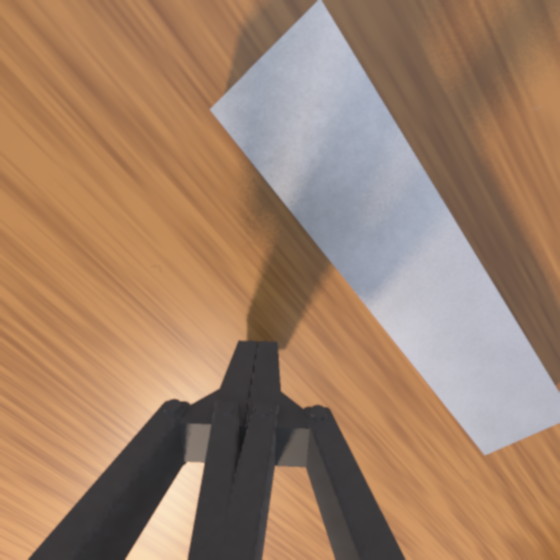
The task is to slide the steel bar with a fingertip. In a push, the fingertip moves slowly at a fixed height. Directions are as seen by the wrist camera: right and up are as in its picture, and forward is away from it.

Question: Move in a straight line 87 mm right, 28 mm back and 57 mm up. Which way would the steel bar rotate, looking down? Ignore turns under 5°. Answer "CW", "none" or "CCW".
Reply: CW
